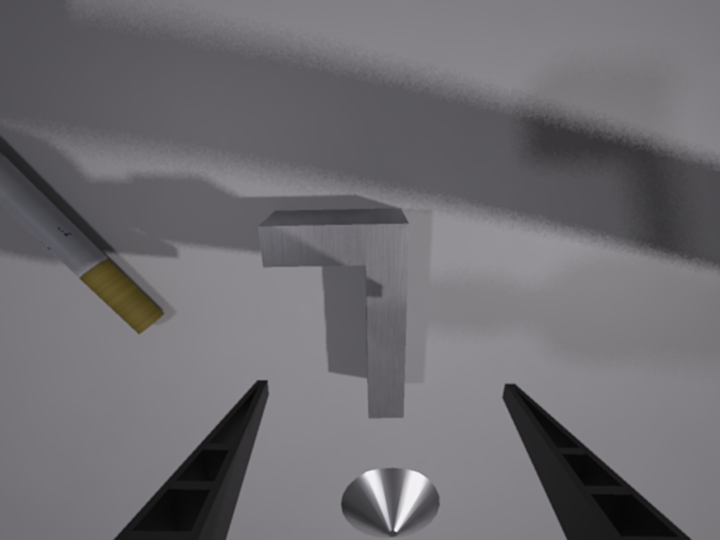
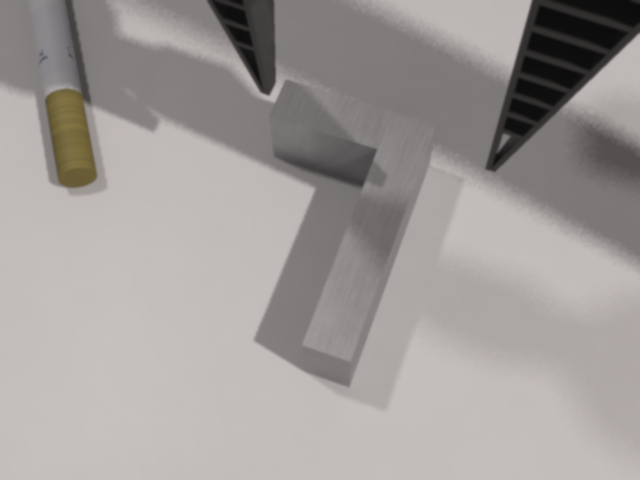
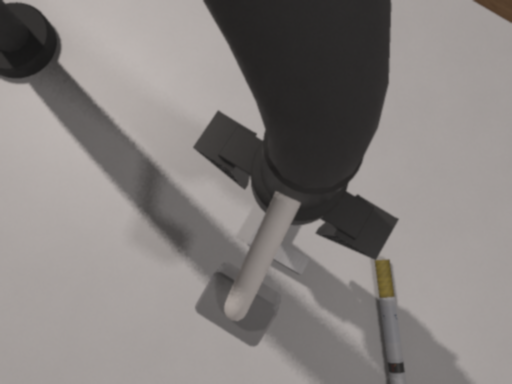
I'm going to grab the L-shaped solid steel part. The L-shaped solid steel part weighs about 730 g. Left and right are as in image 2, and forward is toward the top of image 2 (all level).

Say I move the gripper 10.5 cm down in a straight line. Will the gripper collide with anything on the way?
Yes.
